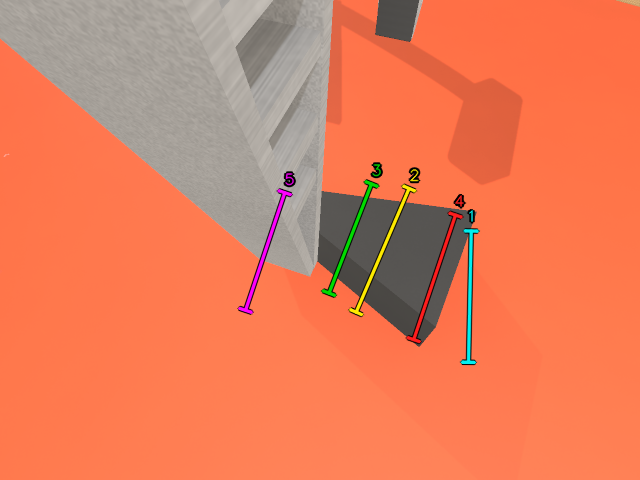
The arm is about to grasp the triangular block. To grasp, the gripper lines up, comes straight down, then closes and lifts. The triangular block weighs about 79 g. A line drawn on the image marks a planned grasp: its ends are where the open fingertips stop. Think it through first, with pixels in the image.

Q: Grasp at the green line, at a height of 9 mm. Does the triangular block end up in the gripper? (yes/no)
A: Open fingertips: [329, 293] and [371, 183]
Way in: clear.
The fingers overlap it by 21 mm from their tips.
Width at the pads: 32 mm
Once gripped, the pads press on it about 15° from head-on.
Weight: about 79 g
Center of mass: [380, 250], 16 mm horizontally from the middle of where it's gripped
The pads can hold that.
Answer: yes
